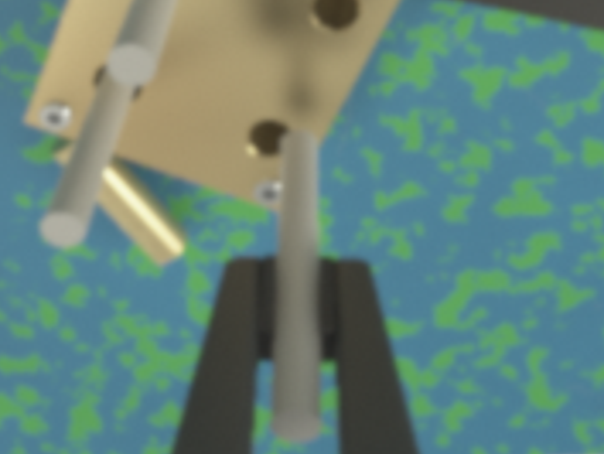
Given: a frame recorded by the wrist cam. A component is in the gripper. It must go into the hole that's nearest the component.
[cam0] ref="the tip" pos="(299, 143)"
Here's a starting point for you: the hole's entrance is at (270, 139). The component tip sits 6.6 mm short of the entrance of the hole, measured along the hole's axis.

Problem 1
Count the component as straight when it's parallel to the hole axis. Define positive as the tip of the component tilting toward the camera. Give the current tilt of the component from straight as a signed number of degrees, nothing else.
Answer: 2

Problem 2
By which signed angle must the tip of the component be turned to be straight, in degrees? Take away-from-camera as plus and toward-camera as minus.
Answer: +2°

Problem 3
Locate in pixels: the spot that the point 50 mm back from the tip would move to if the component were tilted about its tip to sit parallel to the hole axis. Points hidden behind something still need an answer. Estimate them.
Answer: (293, 370)

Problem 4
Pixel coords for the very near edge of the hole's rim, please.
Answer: (270, 121)

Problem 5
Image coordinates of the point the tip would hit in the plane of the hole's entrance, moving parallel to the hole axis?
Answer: (299, 122)

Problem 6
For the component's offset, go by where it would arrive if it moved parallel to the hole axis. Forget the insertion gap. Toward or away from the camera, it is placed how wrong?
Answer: Too much toward the camera

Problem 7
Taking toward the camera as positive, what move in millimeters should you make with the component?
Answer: -5 mm

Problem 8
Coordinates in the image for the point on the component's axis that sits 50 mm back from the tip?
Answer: (296, 378)

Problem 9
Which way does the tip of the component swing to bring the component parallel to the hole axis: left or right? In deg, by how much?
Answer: right, 1 degree

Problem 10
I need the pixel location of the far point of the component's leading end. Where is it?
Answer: (298, 157)
